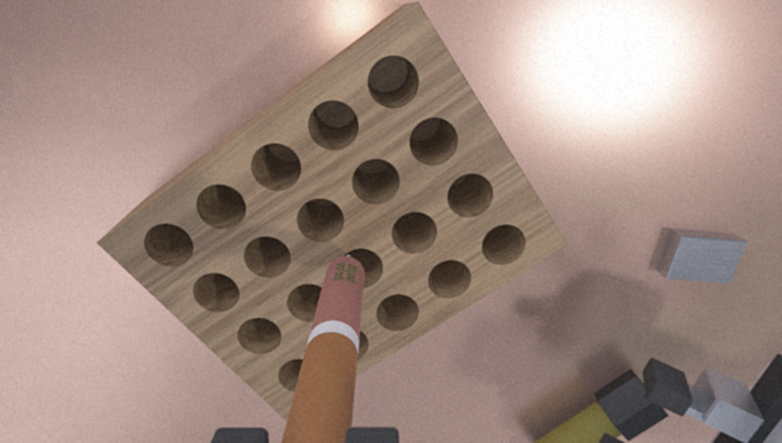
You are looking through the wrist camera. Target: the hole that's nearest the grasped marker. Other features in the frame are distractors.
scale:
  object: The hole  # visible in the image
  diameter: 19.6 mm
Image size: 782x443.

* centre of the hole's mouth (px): (360, 268)
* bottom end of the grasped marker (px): (348, 256)
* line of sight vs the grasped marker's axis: 22°
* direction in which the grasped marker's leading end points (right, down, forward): [-0.02, -0.30, 0.95]
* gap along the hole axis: 1.6 mm
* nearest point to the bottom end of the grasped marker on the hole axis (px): (360, 270)
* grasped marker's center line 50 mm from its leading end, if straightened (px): (348, 323)
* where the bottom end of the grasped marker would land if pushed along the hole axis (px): (348, 254)
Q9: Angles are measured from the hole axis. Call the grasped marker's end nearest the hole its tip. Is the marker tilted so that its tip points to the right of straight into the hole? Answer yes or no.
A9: yes
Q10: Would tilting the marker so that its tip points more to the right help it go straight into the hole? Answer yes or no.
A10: no
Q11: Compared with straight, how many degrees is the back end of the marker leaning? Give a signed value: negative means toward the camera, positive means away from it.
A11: -4°
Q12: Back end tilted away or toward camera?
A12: toward
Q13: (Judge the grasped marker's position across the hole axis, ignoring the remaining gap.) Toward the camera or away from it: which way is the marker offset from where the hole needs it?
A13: Toward
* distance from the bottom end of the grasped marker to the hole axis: 8.6 mm
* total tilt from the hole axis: 6°
